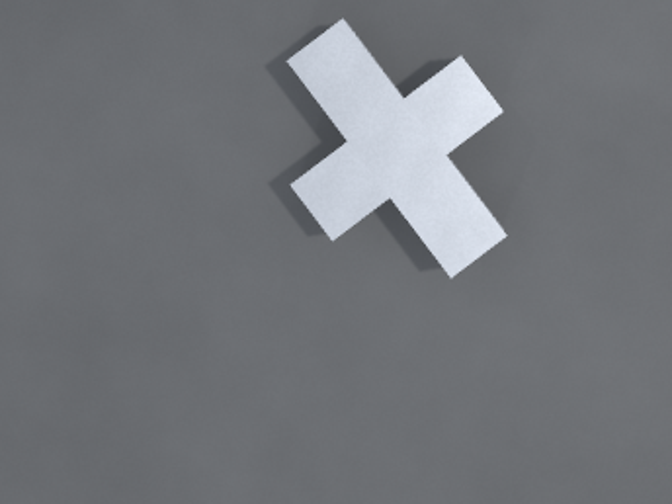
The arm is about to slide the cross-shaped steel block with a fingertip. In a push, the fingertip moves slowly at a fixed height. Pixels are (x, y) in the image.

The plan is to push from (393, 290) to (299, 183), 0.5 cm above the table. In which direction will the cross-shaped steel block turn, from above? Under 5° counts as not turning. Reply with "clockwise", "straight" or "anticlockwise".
clockwise
